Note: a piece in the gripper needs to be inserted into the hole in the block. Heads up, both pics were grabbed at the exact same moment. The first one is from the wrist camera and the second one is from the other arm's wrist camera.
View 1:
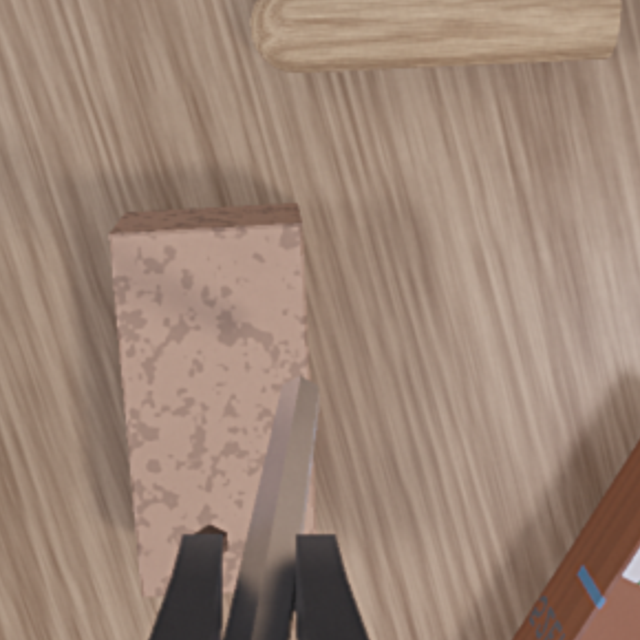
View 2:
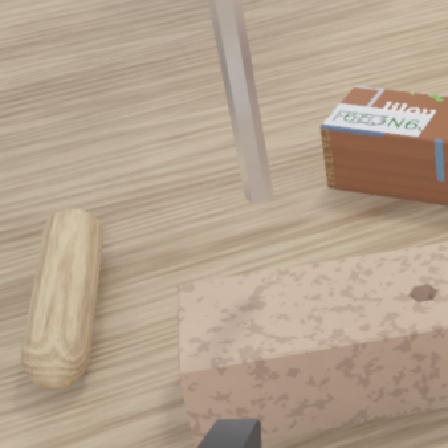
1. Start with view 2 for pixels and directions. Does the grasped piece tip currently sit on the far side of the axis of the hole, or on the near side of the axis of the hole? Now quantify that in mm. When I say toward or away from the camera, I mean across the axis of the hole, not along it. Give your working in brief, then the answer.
View 2: tip at (259,196), hole at (423,293)
View 1: tip at (300,395), hole at (210,542)
Let g be the gap along the axis, d the offset away from view 2's camera, and s the offset to the right in view 2
s ≈ -33.3 mm
In view 2 it looks 24.4 mm out along the axis: 0.79 g + 0.61 d + 0.05 s = 24.4
In view 1 it looks 11.1 mm across the axis (right is positive): 0.99 d + 0.11 s = 11.1
Solving: g = 21.5 mm, d = 14.9 mm
Answer: far side, 14.9 mm
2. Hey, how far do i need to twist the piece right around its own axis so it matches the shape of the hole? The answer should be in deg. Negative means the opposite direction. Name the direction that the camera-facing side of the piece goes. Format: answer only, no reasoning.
3
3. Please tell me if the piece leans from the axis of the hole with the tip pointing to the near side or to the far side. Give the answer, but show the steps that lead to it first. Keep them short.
If it were straight, the piece would be seen about 58° from end-on
It's seen about 53° from end-on
Its rear end leans 58 - 53 = 5° to the near side, so its tip points to the far side
Answer: far side
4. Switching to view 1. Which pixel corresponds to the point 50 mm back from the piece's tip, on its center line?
(274,542)
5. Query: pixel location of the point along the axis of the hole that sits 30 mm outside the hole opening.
(202,629)
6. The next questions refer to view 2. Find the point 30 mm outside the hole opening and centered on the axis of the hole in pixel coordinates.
(413,180)
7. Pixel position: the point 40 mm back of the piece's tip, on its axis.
(231,40)
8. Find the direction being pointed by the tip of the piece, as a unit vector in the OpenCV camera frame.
[0.04, 0.78, 0.62]
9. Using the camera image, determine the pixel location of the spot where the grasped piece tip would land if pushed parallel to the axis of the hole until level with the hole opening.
(272,273)
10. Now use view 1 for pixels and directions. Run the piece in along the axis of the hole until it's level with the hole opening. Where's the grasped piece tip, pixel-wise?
(296,355)
